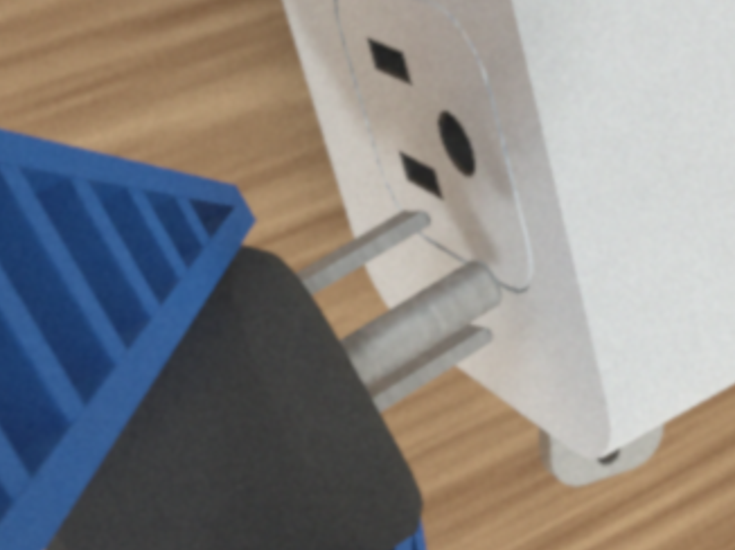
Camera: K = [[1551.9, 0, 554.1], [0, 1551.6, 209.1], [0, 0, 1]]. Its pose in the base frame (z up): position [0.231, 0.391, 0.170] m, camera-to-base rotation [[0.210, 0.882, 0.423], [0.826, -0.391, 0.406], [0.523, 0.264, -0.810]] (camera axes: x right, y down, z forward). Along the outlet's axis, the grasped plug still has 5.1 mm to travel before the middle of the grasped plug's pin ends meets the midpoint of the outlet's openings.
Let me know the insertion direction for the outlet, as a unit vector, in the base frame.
[0.00, 1.00, 0.00]

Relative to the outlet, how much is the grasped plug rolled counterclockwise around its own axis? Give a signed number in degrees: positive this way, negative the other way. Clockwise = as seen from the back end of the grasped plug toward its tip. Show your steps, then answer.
Across its tip, its midline runs from [432, 209] to [503, 341]
Matched to the outlet, that would run from [441, 212] to [494, 335]
So it's rolled about 18° counterclockwise
=> 18

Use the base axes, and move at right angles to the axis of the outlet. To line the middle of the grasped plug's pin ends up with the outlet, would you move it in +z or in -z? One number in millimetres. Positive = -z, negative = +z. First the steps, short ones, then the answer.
Move down in the image ≈ -14.2 mm, along [0.90, 0.00, 0.43]
Move away from the camera ≈ 7.2 mm, along [0.43, 0.00, -0.90]
z: -14.2 × 0.43 + 7.2 × -0.9 = -12.6 mm
=> 12.6

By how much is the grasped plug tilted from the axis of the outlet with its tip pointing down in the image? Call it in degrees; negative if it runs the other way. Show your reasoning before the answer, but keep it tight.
Tip at [468, 275]
30 mm back along its center line: [182, 450]
If it were straight, that would be at [169, 419]
The difference has a component of 35.3 px down in the image
At about 11.63 px/mm, that's 35.3 / 11.63 = 3.0 mm
Its back end leans asin(3.0 / 30) = 6° that way, so its tip points up in the image
=> -6

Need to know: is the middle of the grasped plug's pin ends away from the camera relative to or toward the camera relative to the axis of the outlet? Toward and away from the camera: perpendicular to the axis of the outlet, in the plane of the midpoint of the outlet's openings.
Toward

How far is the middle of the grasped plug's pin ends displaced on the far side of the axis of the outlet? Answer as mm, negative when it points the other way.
-7.2

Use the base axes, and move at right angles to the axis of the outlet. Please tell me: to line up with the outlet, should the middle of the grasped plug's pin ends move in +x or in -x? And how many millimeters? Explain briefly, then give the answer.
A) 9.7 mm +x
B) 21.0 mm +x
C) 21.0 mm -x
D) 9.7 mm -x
Move down in the image ≈ -14.2 mm, along [0.90, 0.00, 0.43]
Move away from the camera ≈ 7.2 mm, along [0.43, 0.00, -0.90]
x: -14.2 × 0.9 + 7.2 × 0.43 = -9.7 mm
=> D

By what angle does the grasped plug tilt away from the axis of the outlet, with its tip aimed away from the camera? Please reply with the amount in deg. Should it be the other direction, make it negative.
-5

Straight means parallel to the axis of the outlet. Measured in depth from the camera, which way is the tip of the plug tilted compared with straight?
Toward the camera
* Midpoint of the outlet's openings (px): [428, 130]
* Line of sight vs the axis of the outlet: 69°
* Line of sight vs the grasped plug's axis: 75°
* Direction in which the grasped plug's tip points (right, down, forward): [0.81, -0.49, 0.32]
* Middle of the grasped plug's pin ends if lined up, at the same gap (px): [382, 149]
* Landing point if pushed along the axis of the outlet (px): [514, 253]
